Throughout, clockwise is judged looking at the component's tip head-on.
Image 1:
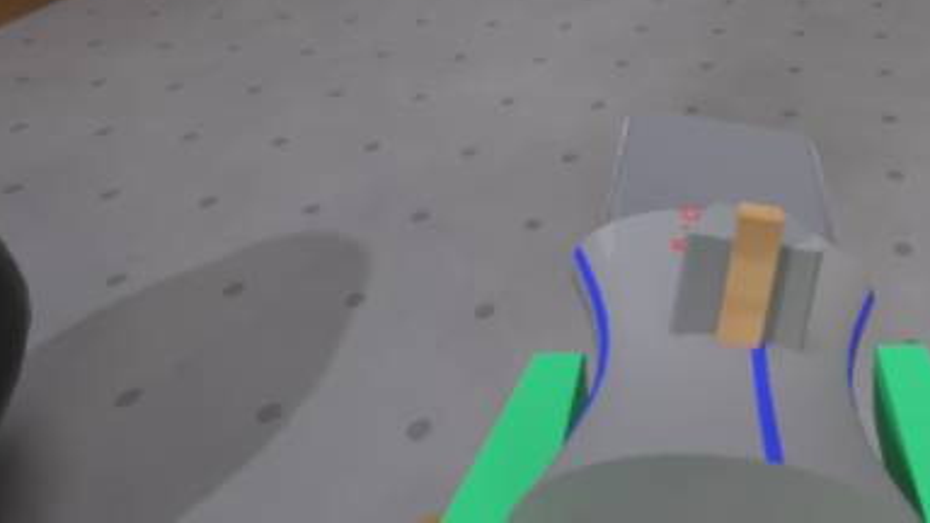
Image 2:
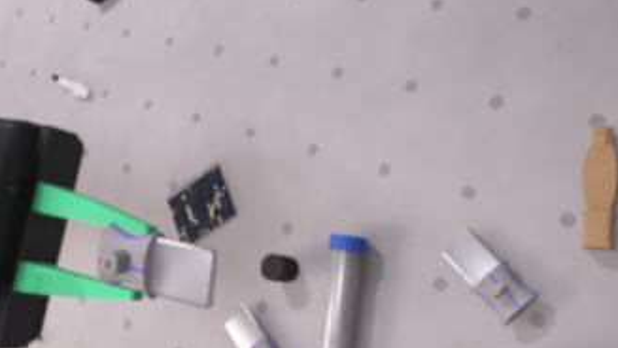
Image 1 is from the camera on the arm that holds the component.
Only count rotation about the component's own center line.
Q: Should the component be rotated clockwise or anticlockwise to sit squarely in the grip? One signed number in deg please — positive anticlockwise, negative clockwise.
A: -11

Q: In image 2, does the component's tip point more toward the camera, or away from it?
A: Toward

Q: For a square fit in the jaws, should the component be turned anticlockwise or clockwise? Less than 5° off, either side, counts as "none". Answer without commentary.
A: Clockwise
